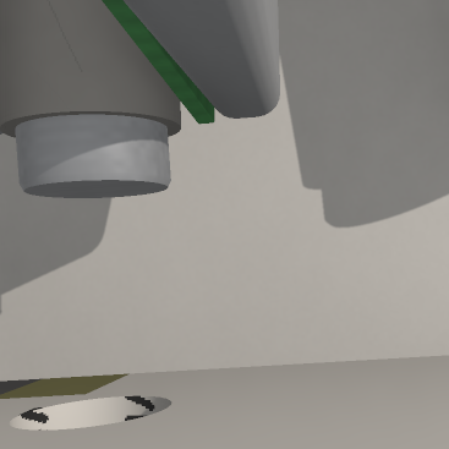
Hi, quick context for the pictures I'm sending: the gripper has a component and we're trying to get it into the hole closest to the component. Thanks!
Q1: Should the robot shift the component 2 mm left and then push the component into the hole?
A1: Not yet. Tilt the component's back end 3° toward the camera, pivoting on its tip. Then make that move, and push it straight in.
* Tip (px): (97, 189)
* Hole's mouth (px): (92, 411)
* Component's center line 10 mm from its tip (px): (90, 82)
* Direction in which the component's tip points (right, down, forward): [0.07, 1.00, 0.01]
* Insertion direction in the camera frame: [0.07, 0.99, 0.07]
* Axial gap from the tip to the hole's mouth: 21 mm
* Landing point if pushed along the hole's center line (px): (118, 408)
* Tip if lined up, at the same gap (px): (71, 190)
